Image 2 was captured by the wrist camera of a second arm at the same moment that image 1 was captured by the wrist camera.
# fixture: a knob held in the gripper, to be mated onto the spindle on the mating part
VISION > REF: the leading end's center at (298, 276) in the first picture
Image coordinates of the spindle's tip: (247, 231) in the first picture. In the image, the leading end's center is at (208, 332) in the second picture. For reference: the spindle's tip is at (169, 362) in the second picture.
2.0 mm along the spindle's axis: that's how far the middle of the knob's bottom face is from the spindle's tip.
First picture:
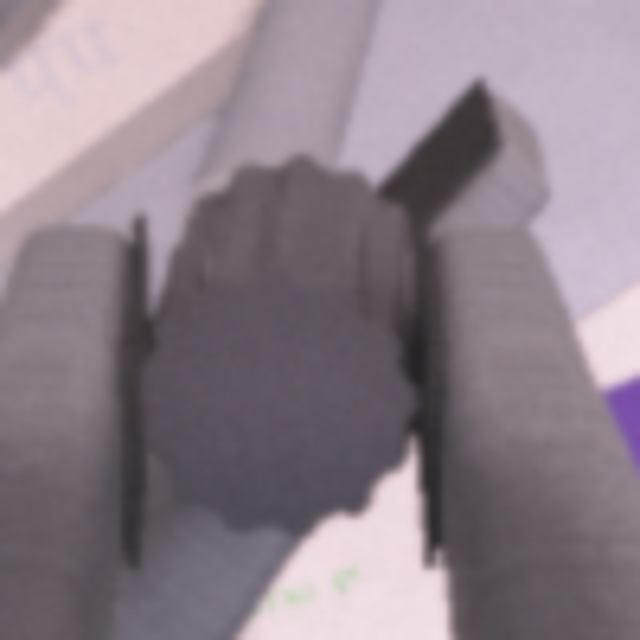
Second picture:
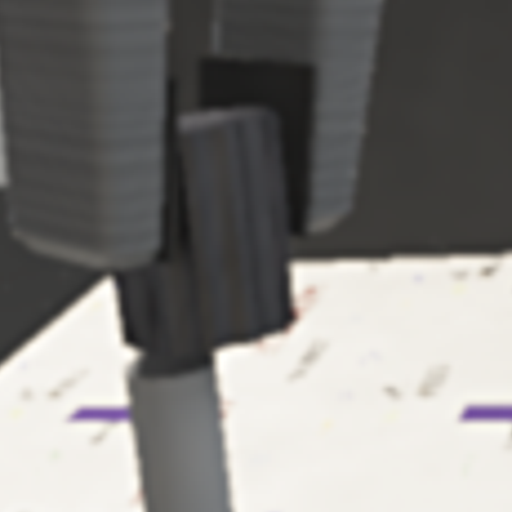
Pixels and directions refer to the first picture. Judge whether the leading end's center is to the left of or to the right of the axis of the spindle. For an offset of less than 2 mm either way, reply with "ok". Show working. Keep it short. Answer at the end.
Leading end at (298, 276), spindle at (247, 231)
Gap along the axis ≈ 2.0 mm
Pushed straight on, it lands at (302, 262)
Its miss has a component of 60.9 px to the right
Scale that way ≈ 16.23 px/mm
Offset = 60.9 / 16.23 = 3.8 mm
Answer: Right
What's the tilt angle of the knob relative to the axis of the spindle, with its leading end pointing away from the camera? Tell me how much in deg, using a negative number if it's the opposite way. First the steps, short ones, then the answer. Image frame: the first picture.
If it were straight, the knob would be seen about 27° from end-on
It's seen about 23° from end-on
Its rear end leans 27 - 23 = 4° nearer to the camera, so its leading end points further from the camera
Answer: 4
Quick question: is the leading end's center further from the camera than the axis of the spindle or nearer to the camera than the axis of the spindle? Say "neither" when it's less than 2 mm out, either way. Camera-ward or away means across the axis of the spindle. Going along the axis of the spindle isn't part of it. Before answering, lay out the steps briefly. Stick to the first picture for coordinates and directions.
The first picture: leading end at (298, 276), spindle at (247, 231)
The second picture: leading end at (208, 332), spindle at (169, 362)
Let g be the gap along the axis, d the offset away from the first picture's camera, and s the offset to the right in the first picture
s ≈ 3.8 mm
In the first picture it looks 1.6 mm out along the axis: 0.44 g + 0.9 d - 0.02 s = 1.6
In the second picture it looks 2.1 mm out along the axis: 0.95 g - 0.28 d + 0.14 s = 2.1
Solving: g = 1.9 mm, d = 0.9 mm
Answer: neither
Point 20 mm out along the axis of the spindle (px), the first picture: (195, 386)
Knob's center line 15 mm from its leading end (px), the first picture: (279, 381)
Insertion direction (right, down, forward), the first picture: [0.13, -0.22, 0.97]
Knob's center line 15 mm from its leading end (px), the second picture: (188, 161)
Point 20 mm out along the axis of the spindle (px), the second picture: (139, 135)
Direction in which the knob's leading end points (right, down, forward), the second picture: [0.14, 0.94, 0.31]
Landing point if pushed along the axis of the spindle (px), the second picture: (211, 354)
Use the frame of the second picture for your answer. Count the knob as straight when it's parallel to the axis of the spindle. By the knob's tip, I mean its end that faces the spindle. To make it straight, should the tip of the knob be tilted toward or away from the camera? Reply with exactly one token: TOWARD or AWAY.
AWAY
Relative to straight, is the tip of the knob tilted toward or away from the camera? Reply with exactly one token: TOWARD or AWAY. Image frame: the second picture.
TOWARD
